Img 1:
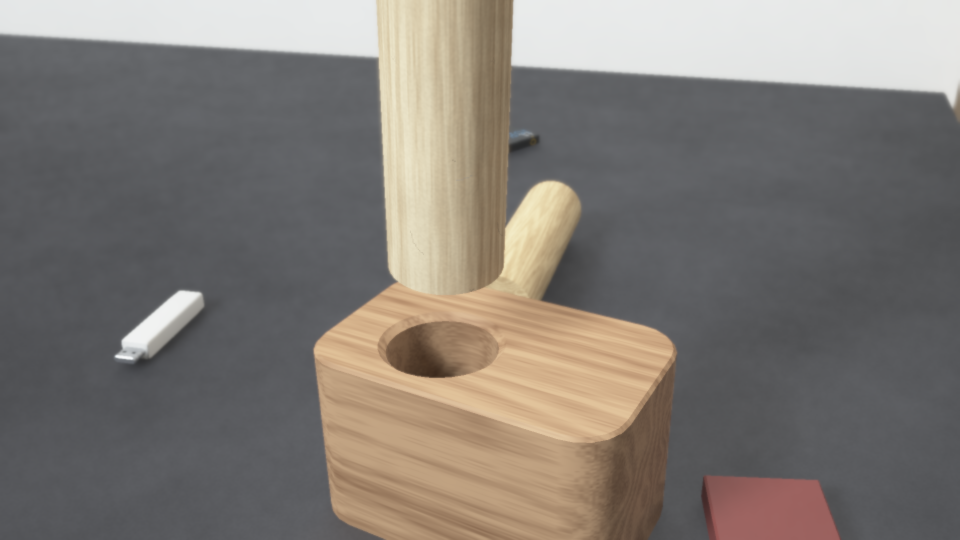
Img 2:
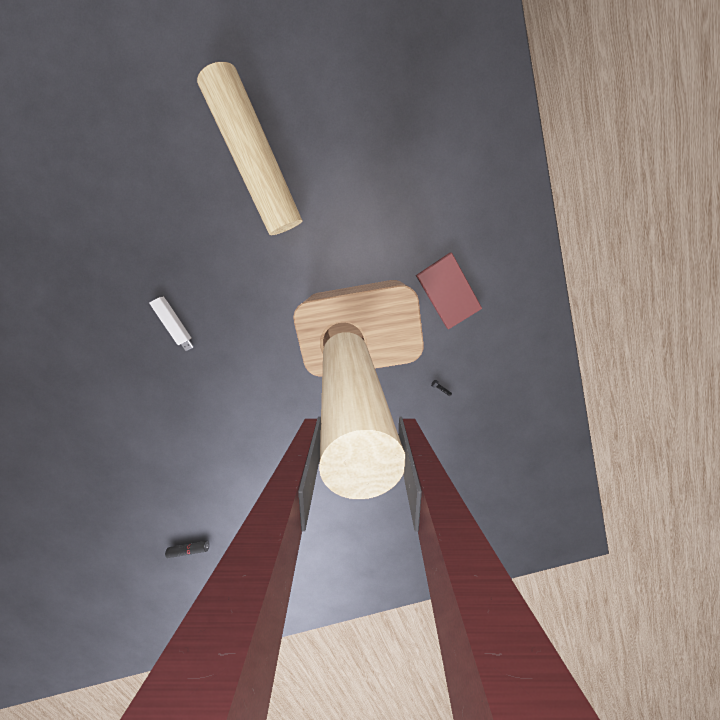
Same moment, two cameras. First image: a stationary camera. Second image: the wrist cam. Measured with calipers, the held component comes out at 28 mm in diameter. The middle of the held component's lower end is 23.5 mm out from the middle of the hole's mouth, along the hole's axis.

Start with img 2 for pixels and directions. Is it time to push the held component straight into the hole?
Not yet. Swing the held component's tail end 6 degrees to the left and 3 degrees toward the viewer, pivoting on its tip. Move the held component 2.5 mm to the left. Then guide it straight in.
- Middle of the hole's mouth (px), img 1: (442, 342)
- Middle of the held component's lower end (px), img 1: (446, 262)
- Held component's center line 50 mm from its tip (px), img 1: (445, 63)
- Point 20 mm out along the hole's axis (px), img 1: (439, 272)
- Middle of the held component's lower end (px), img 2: (345, 353)
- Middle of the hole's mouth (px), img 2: (343, 343)
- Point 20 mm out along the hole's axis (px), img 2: (341, 352)
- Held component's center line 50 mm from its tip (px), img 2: (351, 392)
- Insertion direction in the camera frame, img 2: [0.00, -0.32, 0.95]
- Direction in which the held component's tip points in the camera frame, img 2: [-0.10, -0.38, 0.92]
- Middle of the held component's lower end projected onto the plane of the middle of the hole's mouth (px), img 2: (347, 343)
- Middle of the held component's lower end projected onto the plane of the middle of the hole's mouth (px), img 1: (449, 345)
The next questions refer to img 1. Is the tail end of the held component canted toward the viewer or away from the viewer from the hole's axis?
Toward
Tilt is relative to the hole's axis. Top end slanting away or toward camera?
toward
